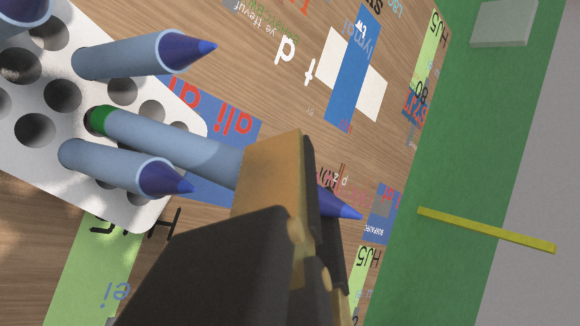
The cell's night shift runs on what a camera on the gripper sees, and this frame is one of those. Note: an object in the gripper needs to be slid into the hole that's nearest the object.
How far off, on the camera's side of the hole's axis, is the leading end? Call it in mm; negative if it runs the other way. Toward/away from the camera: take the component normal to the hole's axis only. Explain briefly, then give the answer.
Leading end at [104, 119], hole at [100, 121]
Gap along the axis ≈ 5.6 mm
Pushed straight in, it lands at [100, 118]
Its miss has a component of 0.5 px toward the camera
Scale that way ≈ 2.07 px/mm
Offset = 0.5 / 2.07 = 0.2 mm
Answer: +0.2

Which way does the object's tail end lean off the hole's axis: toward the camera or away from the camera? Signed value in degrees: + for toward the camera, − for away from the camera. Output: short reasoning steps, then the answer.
Leading end at [104, 119]
50 mm back along its center line: [165, 142]
If it were straight, that would be at [154, 124]
The difference has a component of 13.9 px away from the camera
At about 2.23 px/mm, that's 13.9 / 2.23 = 6.2 mm
Its tail end leans asin(6.2 / 50) = 7° that way, so its leading end points toward the camera
Answer: -7

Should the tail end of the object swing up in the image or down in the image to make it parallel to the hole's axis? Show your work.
Leading end at [104, 119]
50 mm back along its center line: [165, 142]
If it were straight, that would be at [154, 124]
The difference has a component of 16.8 px down in the image
At about 2.4 px/mm, that's 16.8 / 2.4 = 7.0 mm
Its tail end leans asin(7.0 / 50) = 8° that way, so its leading end points up in the image
Answer: Up
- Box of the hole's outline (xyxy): [83, 105, 116, 137]
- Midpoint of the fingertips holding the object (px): [292, 177]
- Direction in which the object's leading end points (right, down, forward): [-0.80, -0.27, 0.54]
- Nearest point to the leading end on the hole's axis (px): [104, 121]
